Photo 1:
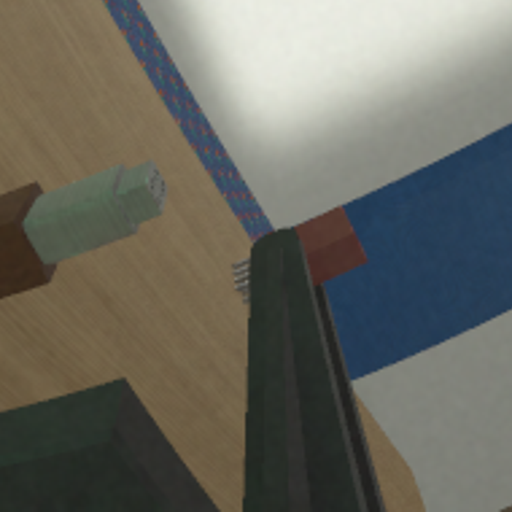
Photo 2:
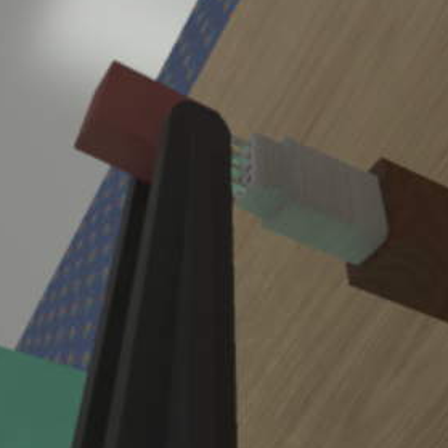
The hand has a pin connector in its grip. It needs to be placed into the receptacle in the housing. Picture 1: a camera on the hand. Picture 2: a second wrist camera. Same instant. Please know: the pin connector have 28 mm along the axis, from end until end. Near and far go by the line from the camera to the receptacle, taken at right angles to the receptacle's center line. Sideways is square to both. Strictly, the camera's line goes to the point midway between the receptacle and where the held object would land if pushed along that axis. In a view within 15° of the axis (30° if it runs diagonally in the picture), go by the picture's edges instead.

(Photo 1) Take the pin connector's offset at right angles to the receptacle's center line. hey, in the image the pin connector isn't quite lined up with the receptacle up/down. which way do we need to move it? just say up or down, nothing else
up

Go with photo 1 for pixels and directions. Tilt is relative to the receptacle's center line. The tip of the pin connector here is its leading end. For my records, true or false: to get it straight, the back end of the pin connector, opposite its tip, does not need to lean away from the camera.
True

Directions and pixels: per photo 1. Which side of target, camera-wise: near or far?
Near.
